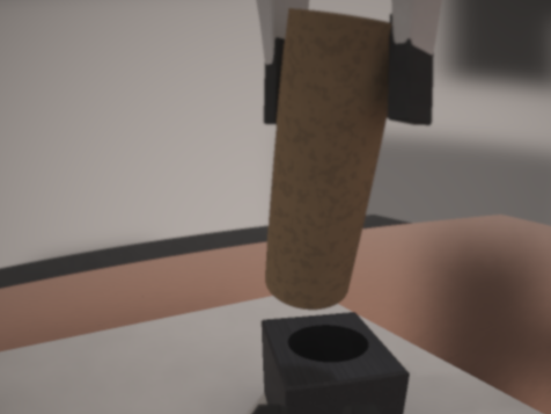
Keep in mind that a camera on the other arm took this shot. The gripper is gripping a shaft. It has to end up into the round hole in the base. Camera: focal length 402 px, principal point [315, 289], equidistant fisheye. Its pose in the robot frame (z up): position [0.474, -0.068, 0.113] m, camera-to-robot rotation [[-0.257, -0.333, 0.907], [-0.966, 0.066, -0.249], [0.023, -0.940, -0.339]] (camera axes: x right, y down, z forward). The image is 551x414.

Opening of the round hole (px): [328, 342]
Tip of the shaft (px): [307, 280]
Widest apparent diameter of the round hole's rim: 81 px
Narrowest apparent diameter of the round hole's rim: 37 px
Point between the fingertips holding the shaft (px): [339, 122]
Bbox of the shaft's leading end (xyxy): [265, 255, 348, 310]
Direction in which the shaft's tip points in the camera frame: [-0.13, 0.75, 0.65]
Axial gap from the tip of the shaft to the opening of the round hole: 28.9 mm
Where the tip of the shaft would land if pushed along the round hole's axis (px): [306, 354]
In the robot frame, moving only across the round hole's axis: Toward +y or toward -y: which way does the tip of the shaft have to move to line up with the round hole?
-y
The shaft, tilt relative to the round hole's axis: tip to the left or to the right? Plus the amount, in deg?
Left, 6 degrees
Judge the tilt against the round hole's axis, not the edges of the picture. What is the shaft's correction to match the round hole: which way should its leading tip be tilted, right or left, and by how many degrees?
Right, 6 degrees
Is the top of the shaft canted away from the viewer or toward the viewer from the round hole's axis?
Toward
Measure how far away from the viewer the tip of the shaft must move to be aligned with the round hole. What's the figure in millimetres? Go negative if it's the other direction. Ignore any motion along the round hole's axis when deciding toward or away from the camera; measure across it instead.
10.4
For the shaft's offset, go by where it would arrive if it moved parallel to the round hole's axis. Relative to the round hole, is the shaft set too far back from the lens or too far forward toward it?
Too far forward toward the lens, 10.4 mm.
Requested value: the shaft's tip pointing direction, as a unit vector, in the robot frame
[0.37, 0.01, -0.93]
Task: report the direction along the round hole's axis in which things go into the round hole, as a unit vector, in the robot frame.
[0.00, 0.00, -1.00]
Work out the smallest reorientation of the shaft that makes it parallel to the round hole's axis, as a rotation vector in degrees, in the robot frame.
[-1, 22, 0]
